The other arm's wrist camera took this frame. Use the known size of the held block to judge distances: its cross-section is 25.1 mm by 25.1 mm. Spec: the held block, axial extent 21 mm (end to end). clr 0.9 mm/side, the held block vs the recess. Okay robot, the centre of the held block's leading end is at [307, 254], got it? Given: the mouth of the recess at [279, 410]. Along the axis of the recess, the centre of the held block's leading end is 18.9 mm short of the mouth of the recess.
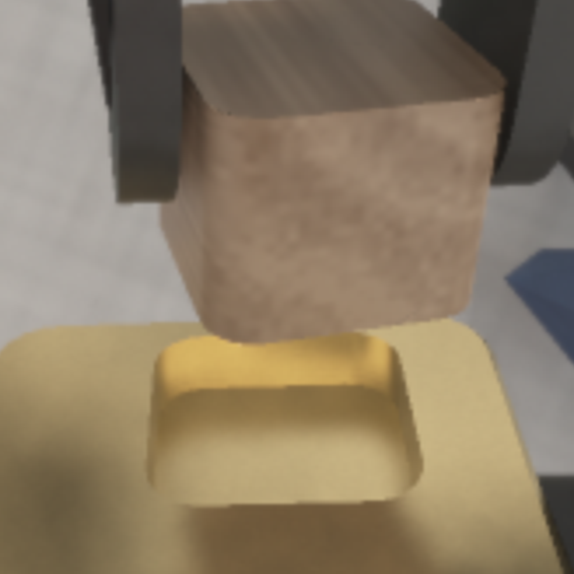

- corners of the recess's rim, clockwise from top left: [155, 338], [394, 330], [432, 499], [142, 507]
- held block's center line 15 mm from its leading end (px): [317, 111]
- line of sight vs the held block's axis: 58°
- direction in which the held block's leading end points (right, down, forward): [-0.01, 0.86, 0.51]
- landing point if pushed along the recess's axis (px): [308, 411]
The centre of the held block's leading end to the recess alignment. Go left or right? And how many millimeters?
3 mm left
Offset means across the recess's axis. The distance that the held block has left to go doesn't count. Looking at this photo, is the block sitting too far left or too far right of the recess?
It's sitting too far right.
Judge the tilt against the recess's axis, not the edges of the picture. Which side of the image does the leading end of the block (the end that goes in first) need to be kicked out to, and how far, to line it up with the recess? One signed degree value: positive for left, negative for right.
-4°
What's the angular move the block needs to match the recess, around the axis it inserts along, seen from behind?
15 degrees clockwise
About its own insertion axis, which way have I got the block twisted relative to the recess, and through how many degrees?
Counterclockwise, through 15 degrees.
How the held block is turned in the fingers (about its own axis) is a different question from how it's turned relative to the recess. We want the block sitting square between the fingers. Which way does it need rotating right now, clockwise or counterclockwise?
It needs rotating clockwise, by 7°.
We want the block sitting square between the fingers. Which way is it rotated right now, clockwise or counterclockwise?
Right now it's rotated counterclockwise, by 7°.
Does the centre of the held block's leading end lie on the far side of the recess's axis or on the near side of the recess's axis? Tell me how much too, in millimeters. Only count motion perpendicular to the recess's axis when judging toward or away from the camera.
0 mm
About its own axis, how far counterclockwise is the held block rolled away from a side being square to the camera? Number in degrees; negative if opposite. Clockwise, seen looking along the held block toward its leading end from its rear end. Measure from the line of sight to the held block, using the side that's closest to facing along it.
21
